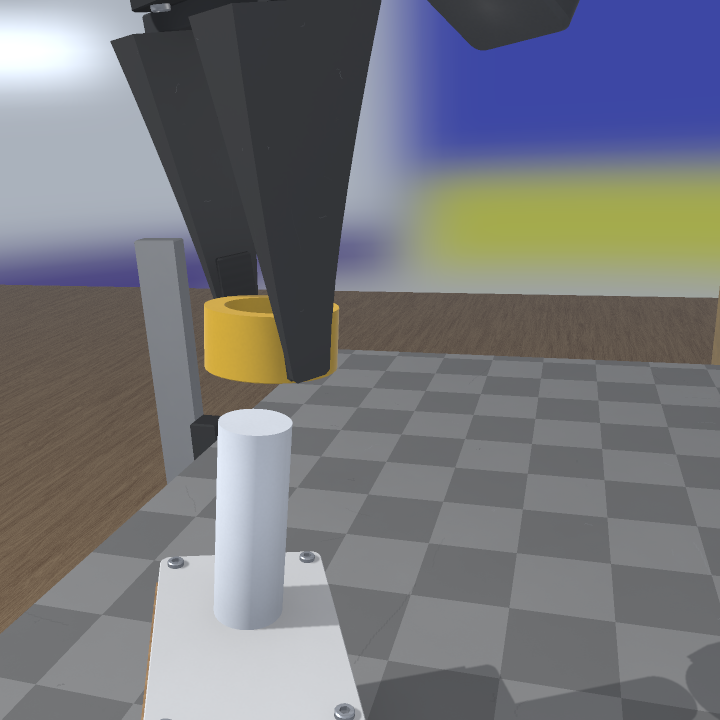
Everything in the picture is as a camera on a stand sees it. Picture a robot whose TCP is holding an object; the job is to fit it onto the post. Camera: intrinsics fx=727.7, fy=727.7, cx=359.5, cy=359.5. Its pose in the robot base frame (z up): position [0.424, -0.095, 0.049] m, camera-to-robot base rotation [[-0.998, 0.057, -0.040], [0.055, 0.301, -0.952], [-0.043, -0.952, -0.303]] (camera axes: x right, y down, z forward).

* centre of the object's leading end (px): (271, 366)
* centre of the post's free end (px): (255, 421)
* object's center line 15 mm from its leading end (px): (272, 315)
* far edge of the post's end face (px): (256, 408)
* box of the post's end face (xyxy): [218, 408, 292, 435]
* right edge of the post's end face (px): (292, 422)
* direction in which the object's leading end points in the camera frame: [-0.04, 0.97, 0.24]
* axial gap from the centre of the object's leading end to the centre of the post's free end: 19.0 mm
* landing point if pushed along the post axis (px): (268, 427)

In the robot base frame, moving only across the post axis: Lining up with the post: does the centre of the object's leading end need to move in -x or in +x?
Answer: +x

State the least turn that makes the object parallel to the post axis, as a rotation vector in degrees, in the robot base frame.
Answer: [-3, -2, 0]

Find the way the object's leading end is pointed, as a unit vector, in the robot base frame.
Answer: [0.09, 0.07, -0.99]

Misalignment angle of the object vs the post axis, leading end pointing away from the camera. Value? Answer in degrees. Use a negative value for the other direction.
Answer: -3

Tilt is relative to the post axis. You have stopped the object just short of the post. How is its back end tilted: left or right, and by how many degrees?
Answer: Left, 2°

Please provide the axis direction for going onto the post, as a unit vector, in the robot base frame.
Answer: [0.12, 0.02, -0.99]

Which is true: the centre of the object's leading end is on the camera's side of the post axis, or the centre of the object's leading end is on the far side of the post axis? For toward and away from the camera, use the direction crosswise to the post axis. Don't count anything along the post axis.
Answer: camera's side

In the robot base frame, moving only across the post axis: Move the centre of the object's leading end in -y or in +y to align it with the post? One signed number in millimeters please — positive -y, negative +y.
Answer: +4.1
